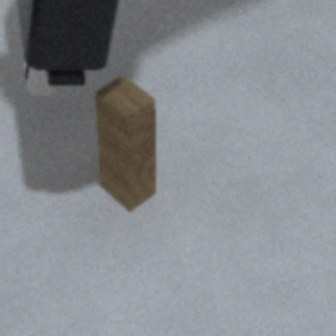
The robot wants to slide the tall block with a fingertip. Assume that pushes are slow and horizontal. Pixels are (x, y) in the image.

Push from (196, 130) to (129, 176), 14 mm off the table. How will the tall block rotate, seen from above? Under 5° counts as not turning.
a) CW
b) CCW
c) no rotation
a
